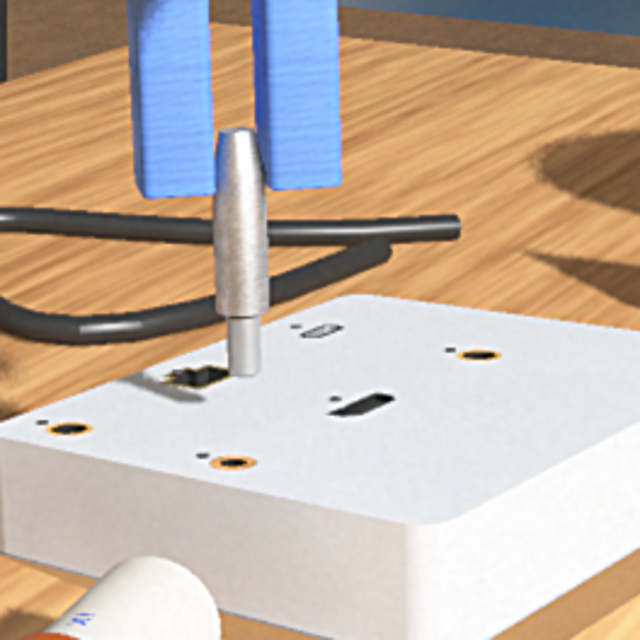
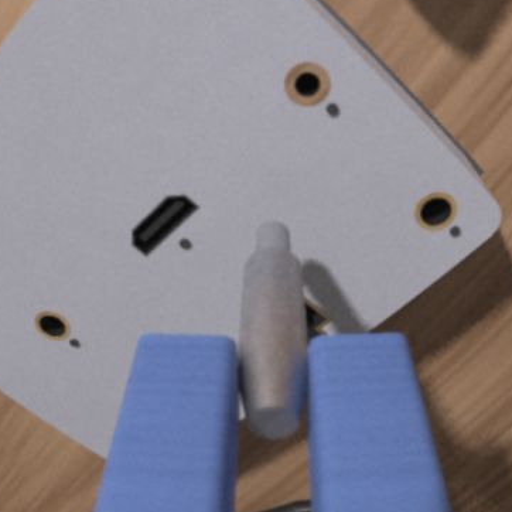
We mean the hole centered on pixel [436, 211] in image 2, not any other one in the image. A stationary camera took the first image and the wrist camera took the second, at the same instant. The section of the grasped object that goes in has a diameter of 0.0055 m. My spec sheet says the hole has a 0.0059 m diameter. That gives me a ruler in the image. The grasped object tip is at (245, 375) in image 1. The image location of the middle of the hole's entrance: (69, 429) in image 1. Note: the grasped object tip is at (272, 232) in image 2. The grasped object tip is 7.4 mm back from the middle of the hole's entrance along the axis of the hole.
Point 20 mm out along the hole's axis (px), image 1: (62, 311)
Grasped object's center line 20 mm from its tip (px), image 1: (240, 256)
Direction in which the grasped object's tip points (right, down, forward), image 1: [0.06, 0.97, 0.22]
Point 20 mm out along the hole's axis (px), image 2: (466, 275)
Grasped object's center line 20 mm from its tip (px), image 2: (272, 308)
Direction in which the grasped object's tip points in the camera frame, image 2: [0.00, -0.37, 0.93]
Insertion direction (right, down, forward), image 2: [0.00, -0.37, 0.93]
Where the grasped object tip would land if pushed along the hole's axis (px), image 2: (272, 210)
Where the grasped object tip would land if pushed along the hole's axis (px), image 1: (246, 418)

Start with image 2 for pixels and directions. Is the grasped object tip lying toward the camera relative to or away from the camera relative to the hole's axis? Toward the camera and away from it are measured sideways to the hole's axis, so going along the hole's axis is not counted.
Toward

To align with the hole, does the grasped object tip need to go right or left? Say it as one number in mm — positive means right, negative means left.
27.9

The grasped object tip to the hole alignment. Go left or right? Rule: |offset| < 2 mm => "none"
Right

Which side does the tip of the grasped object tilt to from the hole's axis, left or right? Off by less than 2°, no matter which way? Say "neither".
neither
